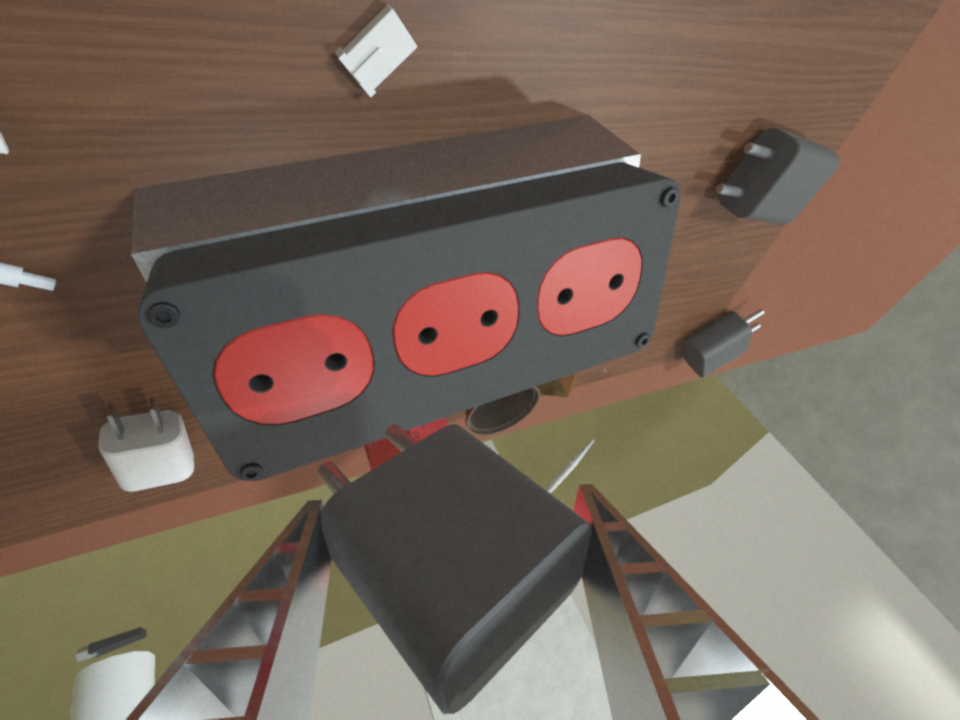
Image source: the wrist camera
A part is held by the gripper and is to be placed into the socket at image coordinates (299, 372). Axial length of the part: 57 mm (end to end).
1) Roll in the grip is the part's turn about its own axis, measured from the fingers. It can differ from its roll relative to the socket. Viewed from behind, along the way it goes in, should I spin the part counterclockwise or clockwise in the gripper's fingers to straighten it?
clockwise
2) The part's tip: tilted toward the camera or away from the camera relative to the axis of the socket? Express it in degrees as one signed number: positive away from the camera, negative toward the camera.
+2
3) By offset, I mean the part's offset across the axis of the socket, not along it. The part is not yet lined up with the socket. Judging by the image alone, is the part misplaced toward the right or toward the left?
Toward the right
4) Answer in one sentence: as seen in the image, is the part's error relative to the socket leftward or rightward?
Its error is rightward.
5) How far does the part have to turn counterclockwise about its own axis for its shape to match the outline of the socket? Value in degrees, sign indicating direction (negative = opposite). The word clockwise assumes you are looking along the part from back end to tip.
+4
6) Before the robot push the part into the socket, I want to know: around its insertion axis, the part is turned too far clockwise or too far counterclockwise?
Too far clockwise
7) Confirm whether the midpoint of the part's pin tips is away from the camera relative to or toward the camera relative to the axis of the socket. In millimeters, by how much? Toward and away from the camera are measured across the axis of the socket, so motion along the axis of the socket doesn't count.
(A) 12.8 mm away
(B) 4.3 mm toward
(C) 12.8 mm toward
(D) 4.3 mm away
A
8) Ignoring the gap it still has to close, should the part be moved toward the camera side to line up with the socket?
Yes
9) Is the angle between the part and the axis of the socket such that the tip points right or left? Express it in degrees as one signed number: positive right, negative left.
-19
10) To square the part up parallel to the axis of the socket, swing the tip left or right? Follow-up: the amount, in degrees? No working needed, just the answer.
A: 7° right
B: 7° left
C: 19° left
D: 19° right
D
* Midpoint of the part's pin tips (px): x=359, y=448
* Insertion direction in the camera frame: [-0.40, -0.54, 0.74]
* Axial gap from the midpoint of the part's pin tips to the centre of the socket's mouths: 19.9 mm
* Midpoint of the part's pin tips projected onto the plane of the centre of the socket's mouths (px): x=345, y=400
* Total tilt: 19°
